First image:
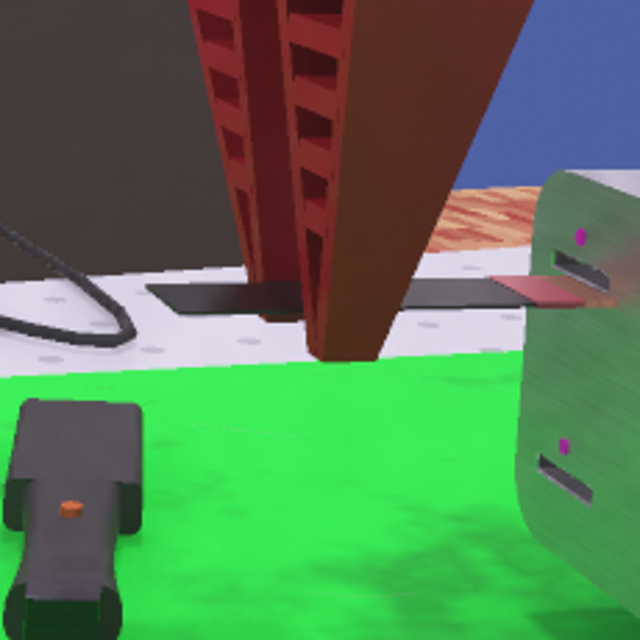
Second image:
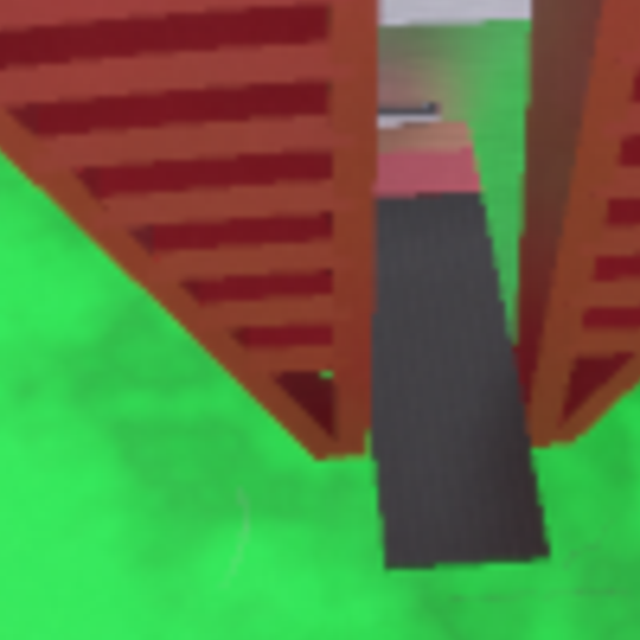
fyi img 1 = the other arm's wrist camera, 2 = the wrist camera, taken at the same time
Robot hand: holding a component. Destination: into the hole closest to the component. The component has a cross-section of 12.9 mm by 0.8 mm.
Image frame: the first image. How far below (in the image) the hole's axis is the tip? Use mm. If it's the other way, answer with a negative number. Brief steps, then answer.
Tip at (591, 290), hole at (579, 270)
Gap along the axis ≈ 0.2 mm
Pushed straight in, it lands at (592, 290)
Its miss has a component of 20.1 px down in the image
Scale that way ≈ 8.72 px/mm
Offset = 20.1 / 8.72 = 2.3 mm
=> +2.3
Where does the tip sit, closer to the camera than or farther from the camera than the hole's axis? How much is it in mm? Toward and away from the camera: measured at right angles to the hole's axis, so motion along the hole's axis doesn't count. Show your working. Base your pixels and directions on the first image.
The first image: tip at (591, 290), hole at (579, 270)
The second image: tip at (401, 127), hole at (365, 116)
Let g be the gap along the axis, d the offset away from the first image's camera, and s the offset downward in the first image
s ≈ 2.3 mm
In the first image it looks -1.2 mm out along the axis: 0.89 g + 0.47 d = -1.2
In the second image it looks 3.3 mm across the axis (right is positive): -0.99 d + 0.13 s = 3.3
Solving: g = 0.3 mm, d = -3.0 mm
=> 3.0 mm closer
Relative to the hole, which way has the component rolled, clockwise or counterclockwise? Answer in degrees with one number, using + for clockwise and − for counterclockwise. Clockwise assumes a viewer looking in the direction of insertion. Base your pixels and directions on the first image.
0
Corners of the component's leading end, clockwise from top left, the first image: (565, 274), (618, 300), (617, 307), (564, 281)
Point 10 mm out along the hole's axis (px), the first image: (501, 272)
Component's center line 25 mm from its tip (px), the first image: (389, 294)
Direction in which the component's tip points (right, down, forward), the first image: [0.95, 0.01, 0.33]
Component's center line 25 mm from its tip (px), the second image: (431, 314)
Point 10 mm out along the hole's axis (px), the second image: (375, 185)
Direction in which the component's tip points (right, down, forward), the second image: [-0.05, -0.85, 0.52]
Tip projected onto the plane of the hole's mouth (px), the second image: (400, 126)
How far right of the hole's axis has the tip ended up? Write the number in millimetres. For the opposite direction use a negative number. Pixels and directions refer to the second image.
+3.2
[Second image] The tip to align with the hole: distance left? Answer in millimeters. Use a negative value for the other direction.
+3.2
